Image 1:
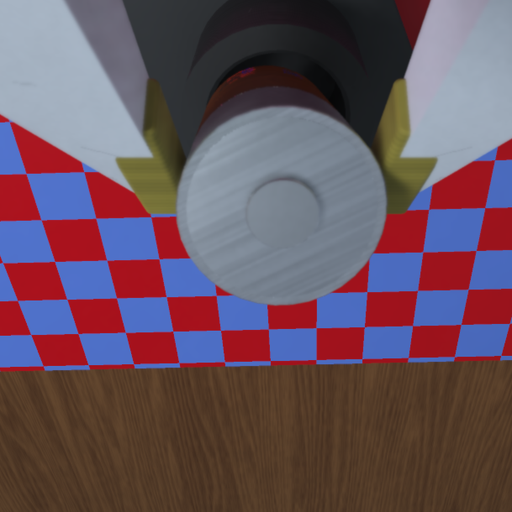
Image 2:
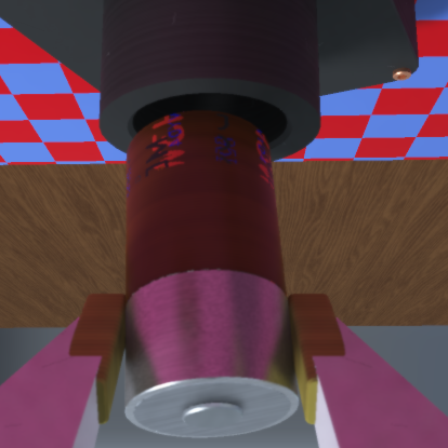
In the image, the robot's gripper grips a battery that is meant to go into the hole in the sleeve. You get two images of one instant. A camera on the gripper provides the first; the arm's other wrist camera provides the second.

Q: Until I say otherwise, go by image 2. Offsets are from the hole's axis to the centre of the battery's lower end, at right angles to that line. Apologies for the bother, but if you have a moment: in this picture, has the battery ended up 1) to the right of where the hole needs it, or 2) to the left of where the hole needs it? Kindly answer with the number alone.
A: 2

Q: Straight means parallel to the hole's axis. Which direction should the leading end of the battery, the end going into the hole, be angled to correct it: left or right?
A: right

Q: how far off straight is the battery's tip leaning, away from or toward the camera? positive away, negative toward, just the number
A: +17°

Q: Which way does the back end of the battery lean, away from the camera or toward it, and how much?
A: Toward the camera, 17 degrees.

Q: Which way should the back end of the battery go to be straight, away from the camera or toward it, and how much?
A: Away from the camera, 17 degrees.
